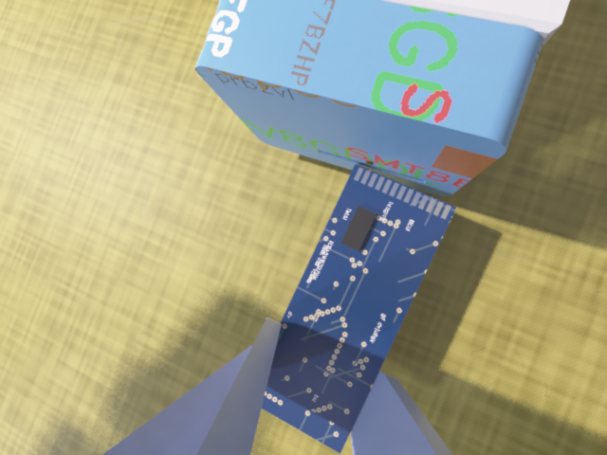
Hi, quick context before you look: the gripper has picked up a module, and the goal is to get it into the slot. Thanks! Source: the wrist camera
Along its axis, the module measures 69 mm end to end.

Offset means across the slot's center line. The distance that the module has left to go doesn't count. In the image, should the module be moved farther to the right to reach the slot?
No

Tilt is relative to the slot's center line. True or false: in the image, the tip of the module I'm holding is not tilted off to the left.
True

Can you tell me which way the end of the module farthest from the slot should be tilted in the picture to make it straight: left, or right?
Right

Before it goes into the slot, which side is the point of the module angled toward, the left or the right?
It's angled toward the right.
